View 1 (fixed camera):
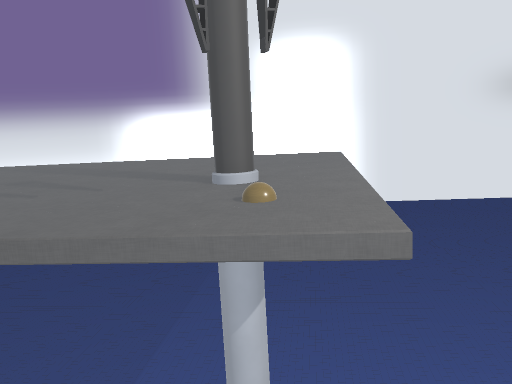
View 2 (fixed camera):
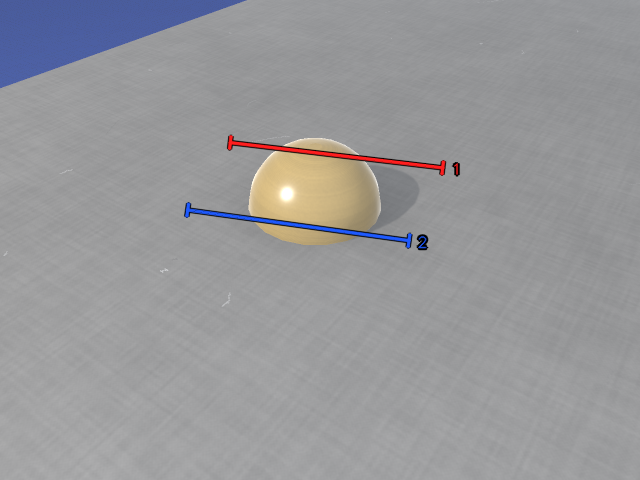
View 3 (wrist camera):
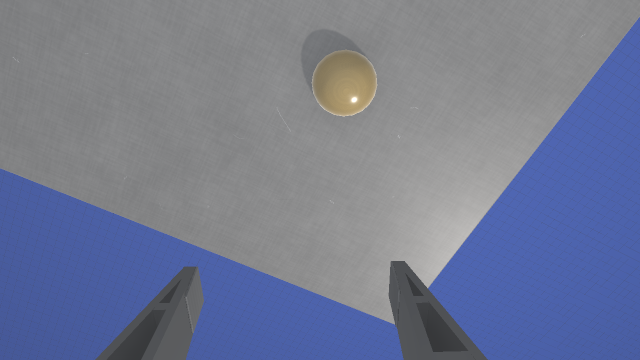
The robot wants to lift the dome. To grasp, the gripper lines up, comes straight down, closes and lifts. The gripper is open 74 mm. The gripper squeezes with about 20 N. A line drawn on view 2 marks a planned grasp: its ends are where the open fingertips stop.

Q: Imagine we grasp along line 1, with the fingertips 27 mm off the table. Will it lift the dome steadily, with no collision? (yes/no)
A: no
